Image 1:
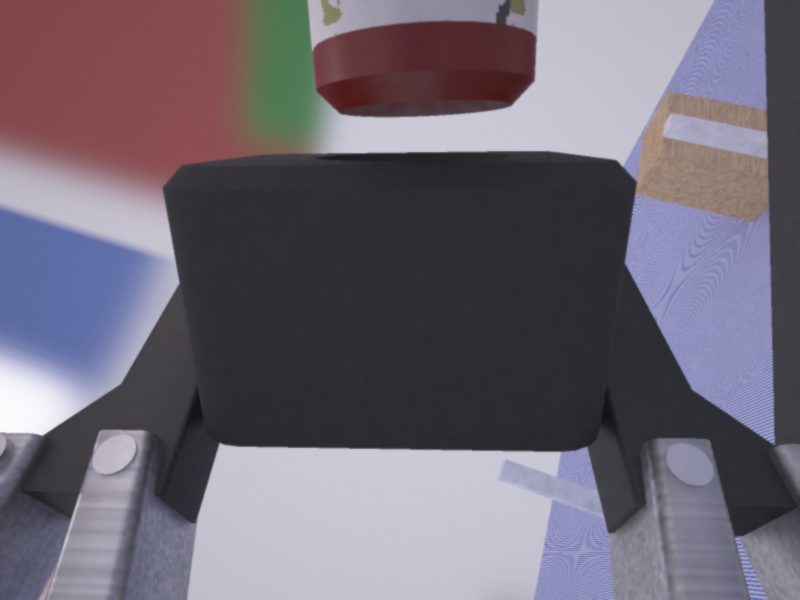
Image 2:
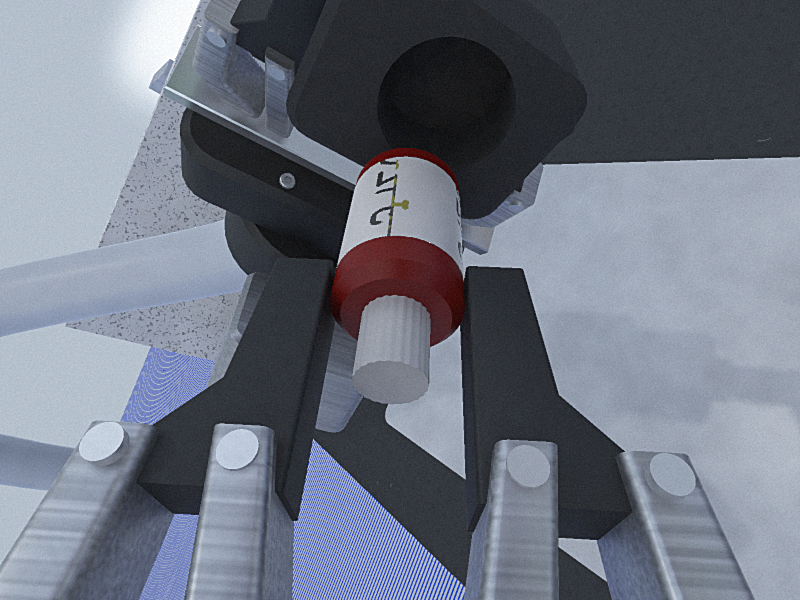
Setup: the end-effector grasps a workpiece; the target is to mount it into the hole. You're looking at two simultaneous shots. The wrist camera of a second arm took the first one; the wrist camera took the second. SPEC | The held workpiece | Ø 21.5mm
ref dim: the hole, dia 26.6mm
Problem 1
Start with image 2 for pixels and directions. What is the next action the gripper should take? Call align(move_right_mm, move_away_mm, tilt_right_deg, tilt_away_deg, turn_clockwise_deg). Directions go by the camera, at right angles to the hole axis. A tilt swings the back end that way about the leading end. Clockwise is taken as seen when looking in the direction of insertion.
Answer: align(7.1, -14.8, 0, 3, 0)
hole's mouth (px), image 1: (412, 156)
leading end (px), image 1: (424, 110)
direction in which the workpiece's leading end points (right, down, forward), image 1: [0.04, 0.95, 0.30]
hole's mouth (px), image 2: (445, 111)
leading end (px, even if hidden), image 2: (407, 190)
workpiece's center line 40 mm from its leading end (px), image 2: (394, 338)
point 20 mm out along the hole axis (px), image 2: (446, 169)
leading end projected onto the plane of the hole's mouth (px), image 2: (408, 176)
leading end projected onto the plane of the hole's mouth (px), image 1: (424, 162)
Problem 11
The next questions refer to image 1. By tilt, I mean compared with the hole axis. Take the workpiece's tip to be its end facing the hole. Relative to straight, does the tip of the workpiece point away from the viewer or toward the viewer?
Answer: toward
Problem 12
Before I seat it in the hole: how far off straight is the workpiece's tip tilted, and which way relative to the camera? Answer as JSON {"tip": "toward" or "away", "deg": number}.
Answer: {"tip": "toward", "deg": 2}
